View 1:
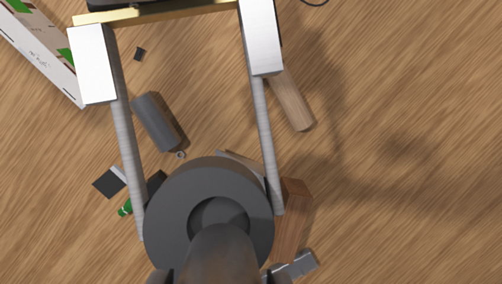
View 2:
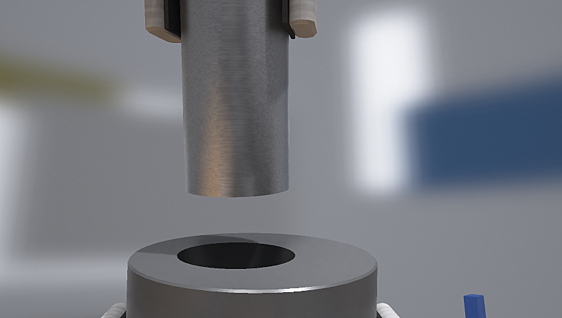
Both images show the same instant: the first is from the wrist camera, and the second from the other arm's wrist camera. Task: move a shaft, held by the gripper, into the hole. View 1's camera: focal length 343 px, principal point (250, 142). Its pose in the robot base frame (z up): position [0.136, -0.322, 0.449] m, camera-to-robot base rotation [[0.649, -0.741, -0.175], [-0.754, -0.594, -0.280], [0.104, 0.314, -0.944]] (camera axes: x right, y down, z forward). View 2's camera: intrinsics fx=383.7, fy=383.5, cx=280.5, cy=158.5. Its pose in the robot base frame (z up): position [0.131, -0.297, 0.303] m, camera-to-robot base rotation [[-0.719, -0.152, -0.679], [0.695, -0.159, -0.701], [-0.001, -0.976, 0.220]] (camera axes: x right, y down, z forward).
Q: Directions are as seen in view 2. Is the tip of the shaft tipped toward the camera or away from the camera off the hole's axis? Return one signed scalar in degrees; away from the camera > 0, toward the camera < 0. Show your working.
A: If it were straight, the shaft would be seen about 87° from end-on
It's seen about 81° from end-on
Its back end leans 87 - 81 = 6° toward the camera, so its tip points away from the camera
Answer: 6

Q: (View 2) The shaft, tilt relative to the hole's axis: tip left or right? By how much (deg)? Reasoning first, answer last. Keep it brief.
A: Tip at (238, 187)
30 mm back along its center line: (236, 82)
If it were straight, that would be at (240, 84)
The difference has a component of 4.1 px left
At about 3.5 px/mm, that's 4.1 / 3.5 = 1.2 mm
Its back end leans asin(1.2 / 30) = 2° that way, so its tip points right
Answer: Right, 2°

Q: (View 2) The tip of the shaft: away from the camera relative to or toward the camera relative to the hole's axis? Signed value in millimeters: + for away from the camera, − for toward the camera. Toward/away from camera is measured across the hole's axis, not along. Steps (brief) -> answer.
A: View 2: tip at (238, 187), hole at (237, 253)
View 1: tip at (221, 256), hole at (218, 227)
Let g be the gap along the axis, d the offset away from view 2's camera, and s the offset to the right in view 2
s ≈ -0.2 mm
In view 2 it looks 18.6 mm out along the axis: 0.98 g + 0.22 d = 18.6
In view 1 it looks 12.4 mm out along the axis: 0.36 g + 0.89 d + 0.29 s = 12.4
Solving: g = 17.4 mm, d = 7.0 mm
Answer: 7.0

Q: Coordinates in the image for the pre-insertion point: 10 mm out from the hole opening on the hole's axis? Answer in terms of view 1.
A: (217, 235)

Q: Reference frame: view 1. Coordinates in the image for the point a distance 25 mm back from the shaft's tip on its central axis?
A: (220, 279)

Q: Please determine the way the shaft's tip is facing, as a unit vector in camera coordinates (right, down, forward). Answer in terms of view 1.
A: [-0.07, -0.01, 1.00]

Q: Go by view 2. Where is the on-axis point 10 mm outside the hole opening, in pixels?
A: (238, 216)

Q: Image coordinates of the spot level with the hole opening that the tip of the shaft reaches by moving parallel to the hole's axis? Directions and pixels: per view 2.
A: (236, 248)

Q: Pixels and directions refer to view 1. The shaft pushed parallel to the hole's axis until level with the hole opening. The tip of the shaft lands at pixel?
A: (222, 240)

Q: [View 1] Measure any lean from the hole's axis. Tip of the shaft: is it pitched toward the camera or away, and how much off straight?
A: Away, 6°

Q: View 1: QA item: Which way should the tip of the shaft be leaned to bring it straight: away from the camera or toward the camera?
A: The tip should be leaned 6° toward the camera.
